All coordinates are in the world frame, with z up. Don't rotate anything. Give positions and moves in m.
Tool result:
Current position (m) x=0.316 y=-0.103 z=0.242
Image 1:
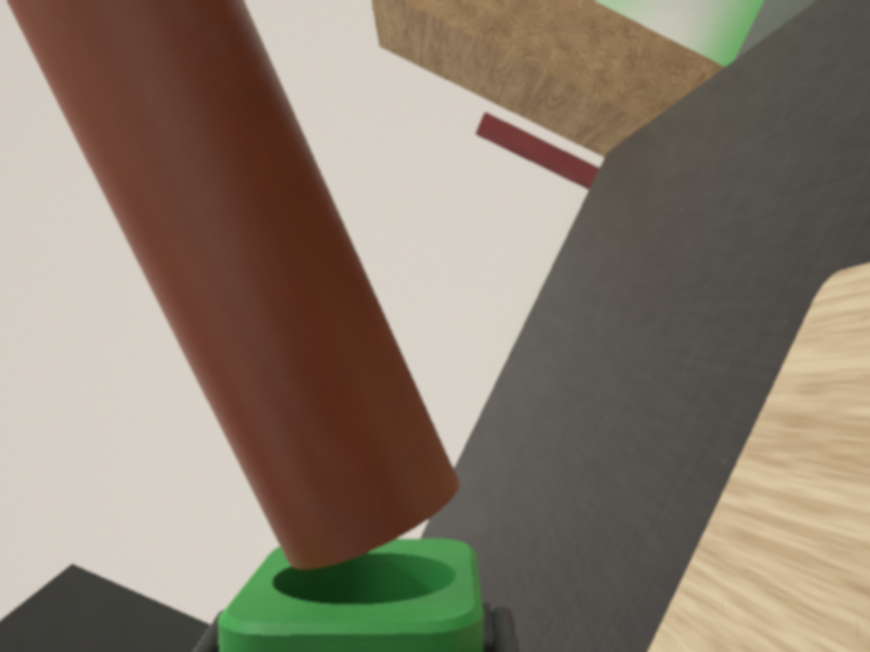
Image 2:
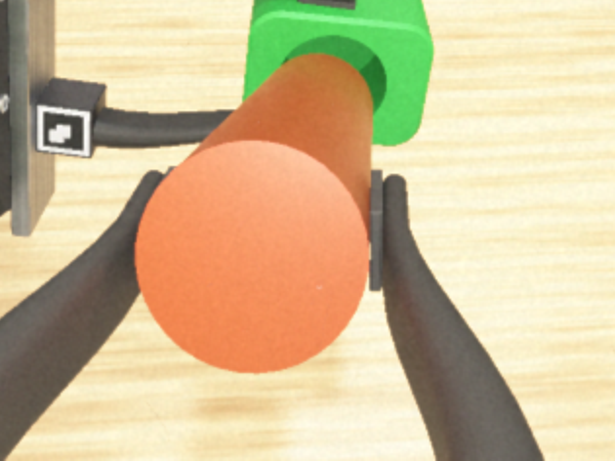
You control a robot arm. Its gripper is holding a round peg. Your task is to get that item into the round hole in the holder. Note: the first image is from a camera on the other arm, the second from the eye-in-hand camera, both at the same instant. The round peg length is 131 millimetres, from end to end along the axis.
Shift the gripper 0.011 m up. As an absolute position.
x=0.316 y=-0.103 z=0.253
